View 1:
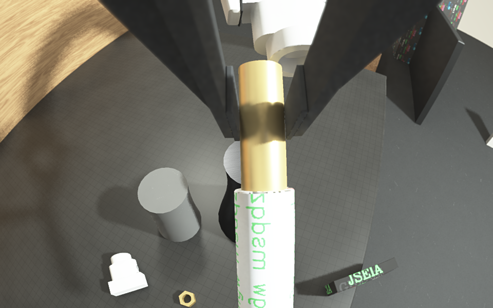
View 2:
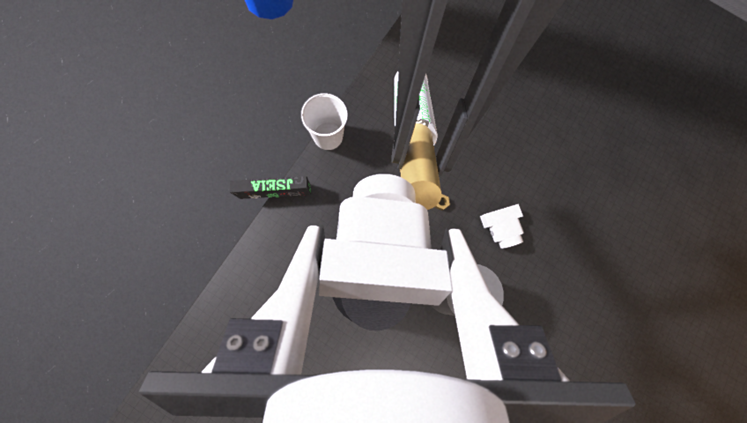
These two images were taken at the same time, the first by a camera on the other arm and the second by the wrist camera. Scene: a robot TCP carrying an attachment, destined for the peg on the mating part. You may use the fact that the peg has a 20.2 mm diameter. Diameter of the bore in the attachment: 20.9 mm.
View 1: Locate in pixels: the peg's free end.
(260, 68)
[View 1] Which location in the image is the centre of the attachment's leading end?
(299, 62)
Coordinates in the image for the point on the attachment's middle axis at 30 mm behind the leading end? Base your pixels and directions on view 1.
(290, 15)
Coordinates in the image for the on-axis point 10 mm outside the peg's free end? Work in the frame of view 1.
(259, 49)
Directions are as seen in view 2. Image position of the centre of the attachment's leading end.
(384, 194)
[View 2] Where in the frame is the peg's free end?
(421, 196)
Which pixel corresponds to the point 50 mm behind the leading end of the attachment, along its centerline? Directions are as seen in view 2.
(383, 292)
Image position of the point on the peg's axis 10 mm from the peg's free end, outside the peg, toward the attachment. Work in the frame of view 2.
(422, 210)
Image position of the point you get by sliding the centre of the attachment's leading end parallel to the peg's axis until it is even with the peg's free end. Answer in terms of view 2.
(384, 190)
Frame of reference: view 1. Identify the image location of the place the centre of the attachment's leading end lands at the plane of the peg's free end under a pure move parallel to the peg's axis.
(300, 68)
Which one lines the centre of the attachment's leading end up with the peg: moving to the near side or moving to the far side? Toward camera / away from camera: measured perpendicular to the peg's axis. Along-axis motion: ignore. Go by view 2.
Far side
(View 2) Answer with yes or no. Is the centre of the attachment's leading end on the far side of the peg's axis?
No
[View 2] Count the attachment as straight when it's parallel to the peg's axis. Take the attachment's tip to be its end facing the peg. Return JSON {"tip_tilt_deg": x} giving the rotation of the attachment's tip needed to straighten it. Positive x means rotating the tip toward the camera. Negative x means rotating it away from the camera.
{"tip_tilt_deg": -10}
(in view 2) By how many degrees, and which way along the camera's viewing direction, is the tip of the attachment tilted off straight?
10° toward the camera
